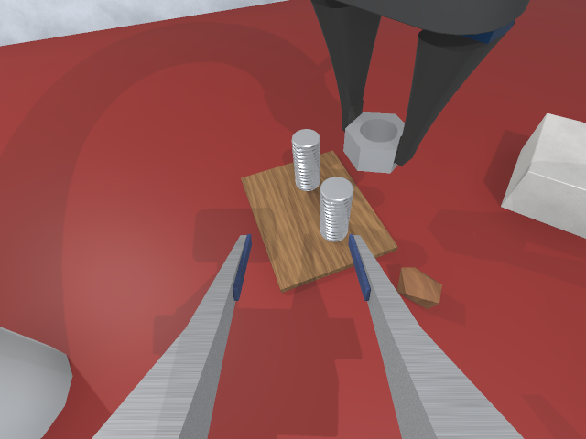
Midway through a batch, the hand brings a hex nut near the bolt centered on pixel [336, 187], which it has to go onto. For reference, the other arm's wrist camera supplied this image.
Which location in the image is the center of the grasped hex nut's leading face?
(374, 153)

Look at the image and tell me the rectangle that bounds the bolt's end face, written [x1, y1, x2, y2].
[321, 176, 352, 199]

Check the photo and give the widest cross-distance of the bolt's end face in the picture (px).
31 px

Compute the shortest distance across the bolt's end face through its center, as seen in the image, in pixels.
23 px

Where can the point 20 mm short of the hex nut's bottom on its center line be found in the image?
(378, 130)

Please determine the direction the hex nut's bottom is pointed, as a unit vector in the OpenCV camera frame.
[0.06, 0.60, 0.80]

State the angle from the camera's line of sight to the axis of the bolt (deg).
42 deg

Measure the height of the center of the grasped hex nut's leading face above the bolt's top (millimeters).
9.5 mm

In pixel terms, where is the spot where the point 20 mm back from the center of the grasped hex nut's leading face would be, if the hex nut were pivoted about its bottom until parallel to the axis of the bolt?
(378, 130)

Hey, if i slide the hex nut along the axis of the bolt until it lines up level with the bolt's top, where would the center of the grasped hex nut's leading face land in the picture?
(372, 163)

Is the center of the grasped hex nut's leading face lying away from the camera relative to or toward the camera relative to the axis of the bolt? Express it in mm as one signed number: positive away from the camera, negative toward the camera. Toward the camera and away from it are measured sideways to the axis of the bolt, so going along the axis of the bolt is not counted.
28.7

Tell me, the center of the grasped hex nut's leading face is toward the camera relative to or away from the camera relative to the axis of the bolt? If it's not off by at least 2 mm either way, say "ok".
Away

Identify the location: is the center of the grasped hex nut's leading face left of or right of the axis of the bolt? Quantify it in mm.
Right, 22.8 mm

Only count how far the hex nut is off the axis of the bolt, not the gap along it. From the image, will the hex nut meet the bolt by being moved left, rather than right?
Yes
